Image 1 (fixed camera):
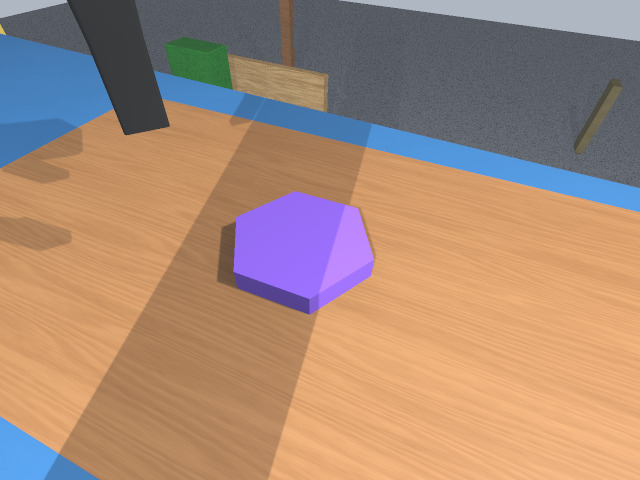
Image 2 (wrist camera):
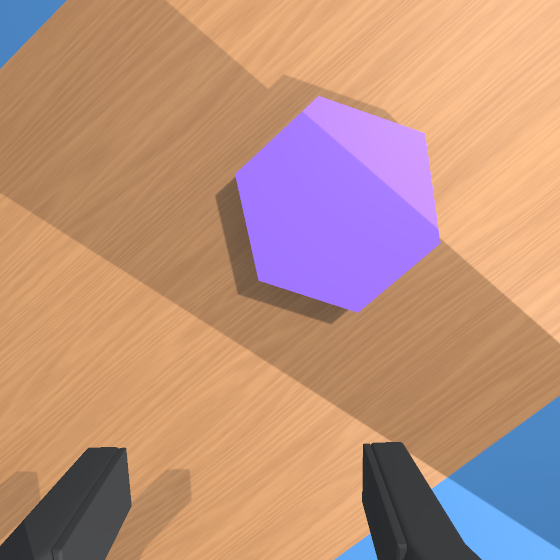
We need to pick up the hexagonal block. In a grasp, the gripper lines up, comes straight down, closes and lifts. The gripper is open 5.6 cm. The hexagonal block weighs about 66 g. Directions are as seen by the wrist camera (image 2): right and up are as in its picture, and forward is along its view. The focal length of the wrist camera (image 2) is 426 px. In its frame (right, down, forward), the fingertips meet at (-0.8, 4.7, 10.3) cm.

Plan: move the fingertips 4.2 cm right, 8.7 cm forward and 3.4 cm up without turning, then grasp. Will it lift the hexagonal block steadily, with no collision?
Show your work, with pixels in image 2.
Open fingertips: (291, 309) and (417, 306)
Their height above the table: 0.6 cm
Way in: clear.
The fingers overlap it by 0.8 cm from their tips.
They meet a corner or a slope.
That's too steep for friction to hold.
Answer: No

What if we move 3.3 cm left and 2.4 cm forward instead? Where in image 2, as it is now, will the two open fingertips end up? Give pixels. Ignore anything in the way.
(46, 439) and (234, 435)

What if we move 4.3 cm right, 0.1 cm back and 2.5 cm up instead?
(307, 375) and (543, 371)
